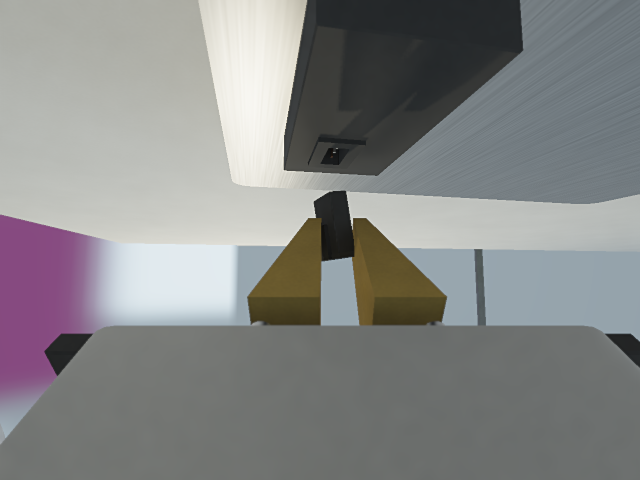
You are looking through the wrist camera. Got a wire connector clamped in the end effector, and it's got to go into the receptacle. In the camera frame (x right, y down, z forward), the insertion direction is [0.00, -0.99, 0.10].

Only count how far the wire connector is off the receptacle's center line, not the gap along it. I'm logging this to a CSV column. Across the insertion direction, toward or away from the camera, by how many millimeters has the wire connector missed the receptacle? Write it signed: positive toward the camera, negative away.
-8.9
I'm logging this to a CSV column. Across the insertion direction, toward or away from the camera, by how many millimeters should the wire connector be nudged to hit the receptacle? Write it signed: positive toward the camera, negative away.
8.9
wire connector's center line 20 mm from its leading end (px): (337, 250)
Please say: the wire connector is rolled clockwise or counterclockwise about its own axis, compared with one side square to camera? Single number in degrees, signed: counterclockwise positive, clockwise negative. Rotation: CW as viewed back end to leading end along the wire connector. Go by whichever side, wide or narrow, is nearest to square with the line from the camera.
-25
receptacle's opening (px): (334, 156)
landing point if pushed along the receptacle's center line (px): (328, 165)
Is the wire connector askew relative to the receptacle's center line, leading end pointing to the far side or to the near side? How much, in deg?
near side, 3 deg
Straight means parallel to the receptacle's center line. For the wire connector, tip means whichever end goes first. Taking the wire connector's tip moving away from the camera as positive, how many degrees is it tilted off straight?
-3°
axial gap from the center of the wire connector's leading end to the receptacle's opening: 11.3 mm
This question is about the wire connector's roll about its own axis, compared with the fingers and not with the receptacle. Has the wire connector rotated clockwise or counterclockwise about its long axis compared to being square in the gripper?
clockwise
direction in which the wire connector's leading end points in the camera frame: [-0.15, -0.99, 0.06]
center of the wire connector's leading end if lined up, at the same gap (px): (334, 189)
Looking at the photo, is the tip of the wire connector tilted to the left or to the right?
To the left.
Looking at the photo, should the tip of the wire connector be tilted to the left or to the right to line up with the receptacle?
To the right.
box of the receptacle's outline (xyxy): [320, 147, 350, 165]
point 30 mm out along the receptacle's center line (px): (334, 245)
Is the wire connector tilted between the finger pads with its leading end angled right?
no
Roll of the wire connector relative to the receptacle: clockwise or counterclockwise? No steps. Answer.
clockwise
